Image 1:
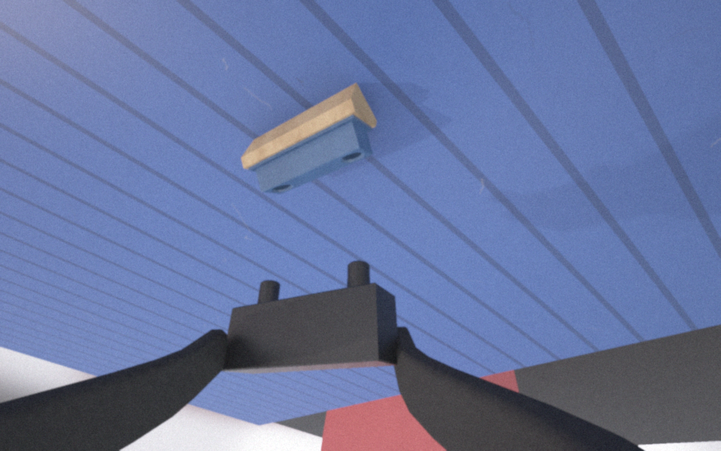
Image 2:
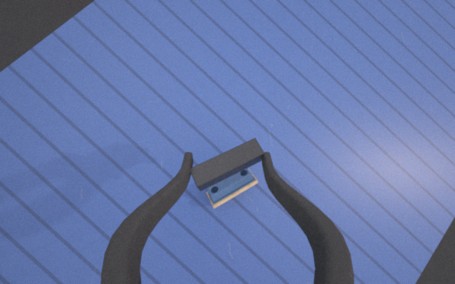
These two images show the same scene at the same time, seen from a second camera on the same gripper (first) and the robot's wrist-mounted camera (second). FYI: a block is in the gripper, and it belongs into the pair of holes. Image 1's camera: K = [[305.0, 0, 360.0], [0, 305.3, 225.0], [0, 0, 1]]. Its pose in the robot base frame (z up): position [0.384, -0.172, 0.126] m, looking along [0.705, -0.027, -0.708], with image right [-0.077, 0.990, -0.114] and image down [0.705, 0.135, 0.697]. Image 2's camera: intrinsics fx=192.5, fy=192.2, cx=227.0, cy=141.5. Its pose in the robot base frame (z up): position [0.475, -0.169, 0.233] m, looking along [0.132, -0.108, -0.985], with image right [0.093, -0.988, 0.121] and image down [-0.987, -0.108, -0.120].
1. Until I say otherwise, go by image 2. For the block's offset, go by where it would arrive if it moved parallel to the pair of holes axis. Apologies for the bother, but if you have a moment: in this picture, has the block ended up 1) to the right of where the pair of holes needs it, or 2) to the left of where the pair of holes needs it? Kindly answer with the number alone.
1
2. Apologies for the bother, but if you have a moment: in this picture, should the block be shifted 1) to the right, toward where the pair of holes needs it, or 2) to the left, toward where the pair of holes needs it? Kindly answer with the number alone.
2
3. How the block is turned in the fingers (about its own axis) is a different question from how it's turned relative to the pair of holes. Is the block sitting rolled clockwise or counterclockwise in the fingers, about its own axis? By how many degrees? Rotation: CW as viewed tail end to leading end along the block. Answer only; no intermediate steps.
26.7 degrees counterclockwise
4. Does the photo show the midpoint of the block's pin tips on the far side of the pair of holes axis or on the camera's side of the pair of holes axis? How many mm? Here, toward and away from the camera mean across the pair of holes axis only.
20.6 mm to the camera's side
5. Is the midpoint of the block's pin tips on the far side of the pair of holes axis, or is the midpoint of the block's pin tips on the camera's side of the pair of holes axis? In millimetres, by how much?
20.6 mm to the camera's side
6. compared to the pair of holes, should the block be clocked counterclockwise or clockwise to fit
counterclockwise
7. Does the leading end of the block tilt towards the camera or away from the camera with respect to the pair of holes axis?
Away
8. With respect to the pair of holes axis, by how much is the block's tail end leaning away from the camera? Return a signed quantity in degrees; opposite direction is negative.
-26.9
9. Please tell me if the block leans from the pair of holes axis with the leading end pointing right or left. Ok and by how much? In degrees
5.3 degrees left
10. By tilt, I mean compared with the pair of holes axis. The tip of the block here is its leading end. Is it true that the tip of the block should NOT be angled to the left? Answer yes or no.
yes
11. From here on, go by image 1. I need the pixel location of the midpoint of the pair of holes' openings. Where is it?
(315, 174)
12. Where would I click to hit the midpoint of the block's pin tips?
(311, 274)
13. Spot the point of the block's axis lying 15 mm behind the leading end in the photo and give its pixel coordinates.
(308, 317)
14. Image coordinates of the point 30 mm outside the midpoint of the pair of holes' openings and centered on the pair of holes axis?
(333, 242)
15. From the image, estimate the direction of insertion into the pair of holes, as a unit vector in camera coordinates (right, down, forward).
[-0.26, -0.96, 0.10]
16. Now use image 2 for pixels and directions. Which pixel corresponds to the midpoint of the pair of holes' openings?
(229, 180)
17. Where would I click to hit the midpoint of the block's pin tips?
(227, 171)
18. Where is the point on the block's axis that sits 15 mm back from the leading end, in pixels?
(227, 166)
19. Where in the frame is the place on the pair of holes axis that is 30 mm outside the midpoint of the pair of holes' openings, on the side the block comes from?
(221, 163)
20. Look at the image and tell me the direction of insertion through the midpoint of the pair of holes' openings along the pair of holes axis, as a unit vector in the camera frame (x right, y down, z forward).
[0.25, 0.70, 0.67]
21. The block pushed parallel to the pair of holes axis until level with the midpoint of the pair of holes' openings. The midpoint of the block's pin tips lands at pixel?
(237, 194)
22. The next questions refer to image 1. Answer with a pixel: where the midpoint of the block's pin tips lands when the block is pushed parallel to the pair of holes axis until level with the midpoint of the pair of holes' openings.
(284, 166)
